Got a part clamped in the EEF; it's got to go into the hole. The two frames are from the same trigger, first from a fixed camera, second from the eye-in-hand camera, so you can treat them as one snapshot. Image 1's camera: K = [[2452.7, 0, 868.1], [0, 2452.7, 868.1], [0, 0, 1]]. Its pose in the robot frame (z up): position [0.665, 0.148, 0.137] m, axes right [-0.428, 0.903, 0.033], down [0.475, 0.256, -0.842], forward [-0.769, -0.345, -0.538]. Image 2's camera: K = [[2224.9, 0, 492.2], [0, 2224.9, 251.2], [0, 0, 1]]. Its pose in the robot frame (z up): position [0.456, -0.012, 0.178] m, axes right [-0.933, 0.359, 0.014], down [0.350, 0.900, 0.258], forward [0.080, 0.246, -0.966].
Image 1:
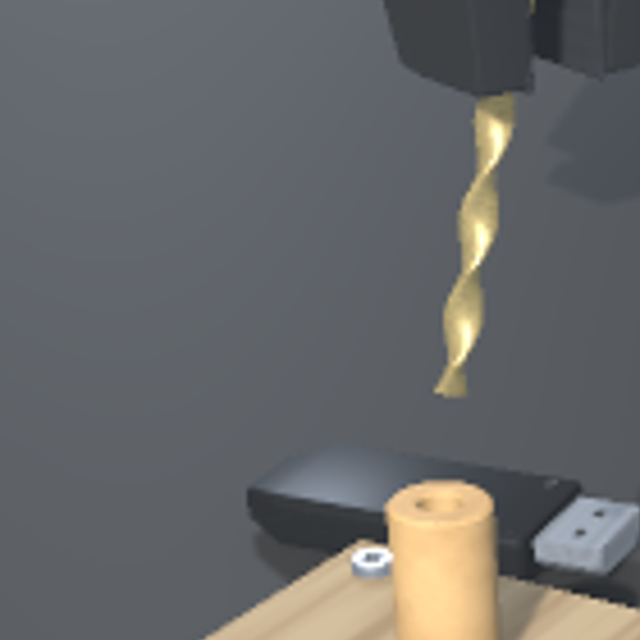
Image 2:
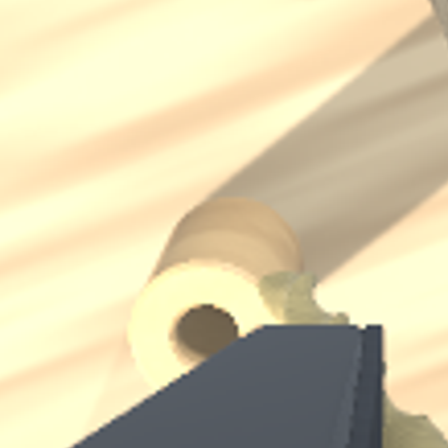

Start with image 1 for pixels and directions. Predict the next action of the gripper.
Tilt the part's back end 12 degrees left and 9 degrees toward the camera, pivoting on its leading end. Move the part 1.7 mm left and 8.0 mm toward the camera. Then slide it straight in.
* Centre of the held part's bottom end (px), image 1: [451, 393]
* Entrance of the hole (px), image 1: [440, 501]
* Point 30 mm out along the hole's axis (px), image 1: [419, 187]
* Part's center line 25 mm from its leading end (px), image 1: [493, 128]
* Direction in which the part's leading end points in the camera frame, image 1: [-0.22, 0.91, 0.36]
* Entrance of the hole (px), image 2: [206, 337]
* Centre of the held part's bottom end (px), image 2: [286, 284]
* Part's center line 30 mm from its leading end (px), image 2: [402, 443]
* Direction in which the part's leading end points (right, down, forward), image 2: [-0.27, -0.24, 0.93]
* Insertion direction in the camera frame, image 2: [-0.01, -0.26, 0.97]
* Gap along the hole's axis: 7.6 mm
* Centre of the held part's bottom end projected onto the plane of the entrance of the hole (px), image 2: [295, 252]
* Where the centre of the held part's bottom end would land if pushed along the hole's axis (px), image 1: [455, 467]
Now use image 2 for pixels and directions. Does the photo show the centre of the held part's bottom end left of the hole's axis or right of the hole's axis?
Right
